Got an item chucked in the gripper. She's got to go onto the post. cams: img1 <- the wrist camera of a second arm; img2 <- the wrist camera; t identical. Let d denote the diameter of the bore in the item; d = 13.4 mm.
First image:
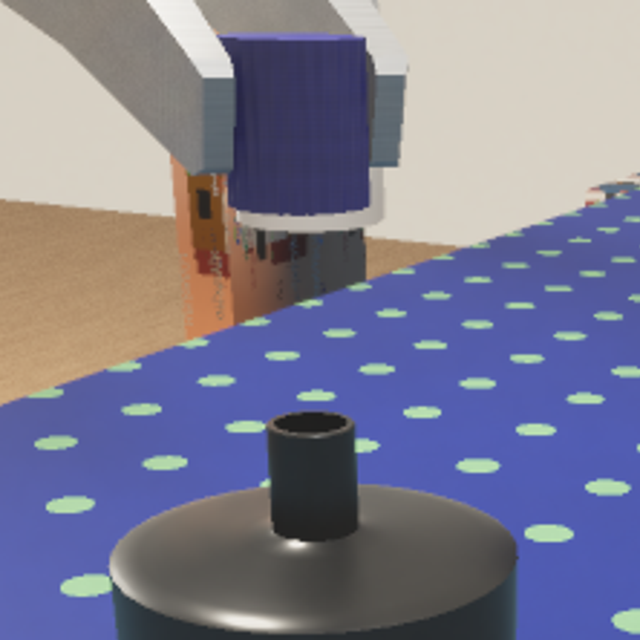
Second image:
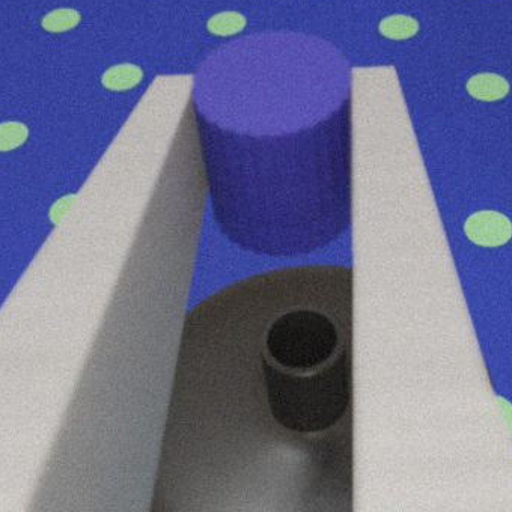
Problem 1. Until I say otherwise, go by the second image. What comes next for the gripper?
It's lined up and straight, so push it straight on.
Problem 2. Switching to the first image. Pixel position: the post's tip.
(310, 422)
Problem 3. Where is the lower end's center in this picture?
(299, 204)
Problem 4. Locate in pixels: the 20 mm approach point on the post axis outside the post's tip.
(303, 276)
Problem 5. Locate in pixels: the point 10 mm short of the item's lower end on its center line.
(295, 122)
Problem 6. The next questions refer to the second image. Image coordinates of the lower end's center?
(286, 201)
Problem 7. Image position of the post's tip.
(301, 338)
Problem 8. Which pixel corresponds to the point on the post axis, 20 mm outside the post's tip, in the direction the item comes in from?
(291, 248)
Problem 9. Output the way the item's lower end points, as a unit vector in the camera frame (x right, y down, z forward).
[0.06, 0.71, 0.70]
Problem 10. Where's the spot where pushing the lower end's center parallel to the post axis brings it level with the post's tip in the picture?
(302, 337)
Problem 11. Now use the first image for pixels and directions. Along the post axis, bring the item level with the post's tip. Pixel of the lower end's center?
(310, 423)
